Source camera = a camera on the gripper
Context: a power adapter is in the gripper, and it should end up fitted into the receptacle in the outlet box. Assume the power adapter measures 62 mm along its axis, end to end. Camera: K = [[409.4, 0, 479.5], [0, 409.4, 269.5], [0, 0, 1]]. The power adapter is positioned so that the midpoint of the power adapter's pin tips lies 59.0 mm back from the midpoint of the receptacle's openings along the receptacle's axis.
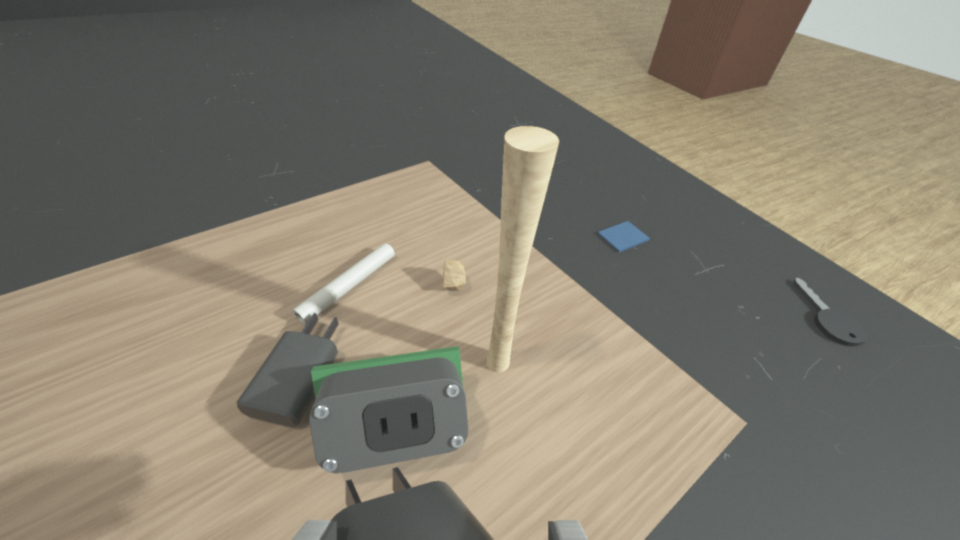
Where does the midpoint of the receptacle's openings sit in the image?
x=399, y=423

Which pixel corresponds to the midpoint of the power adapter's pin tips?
x=372, y=483

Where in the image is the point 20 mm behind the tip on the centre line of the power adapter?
x=395, y=528

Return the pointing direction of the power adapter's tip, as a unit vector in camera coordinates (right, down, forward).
[-0.50, -0.06, 0.87]

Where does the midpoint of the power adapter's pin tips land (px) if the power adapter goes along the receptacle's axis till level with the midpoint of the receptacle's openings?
x=379, y=386

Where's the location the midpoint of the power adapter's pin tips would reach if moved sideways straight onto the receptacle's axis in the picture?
x=401, y=535

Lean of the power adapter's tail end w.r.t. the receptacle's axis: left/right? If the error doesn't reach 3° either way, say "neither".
Right

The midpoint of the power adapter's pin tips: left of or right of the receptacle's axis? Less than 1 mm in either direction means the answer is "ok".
Left

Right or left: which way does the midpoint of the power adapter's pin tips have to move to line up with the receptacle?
Right

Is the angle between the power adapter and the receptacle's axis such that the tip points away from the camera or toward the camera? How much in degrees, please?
Away, 7°

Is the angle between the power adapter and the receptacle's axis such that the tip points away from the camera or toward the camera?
Away

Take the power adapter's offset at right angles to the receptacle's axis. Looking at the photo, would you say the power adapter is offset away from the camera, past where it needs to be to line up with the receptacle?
No

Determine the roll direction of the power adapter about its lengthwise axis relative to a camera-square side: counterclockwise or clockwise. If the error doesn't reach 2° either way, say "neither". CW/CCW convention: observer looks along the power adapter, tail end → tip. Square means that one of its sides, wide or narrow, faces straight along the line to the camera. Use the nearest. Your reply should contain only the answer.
Clockwise

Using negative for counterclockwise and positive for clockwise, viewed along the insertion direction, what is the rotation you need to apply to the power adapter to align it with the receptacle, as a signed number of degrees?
-7°

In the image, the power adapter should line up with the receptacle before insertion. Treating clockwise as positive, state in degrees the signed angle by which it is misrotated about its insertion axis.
+7°

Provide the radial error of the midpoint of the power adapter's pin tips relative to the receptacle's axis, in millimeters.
18.9 mm
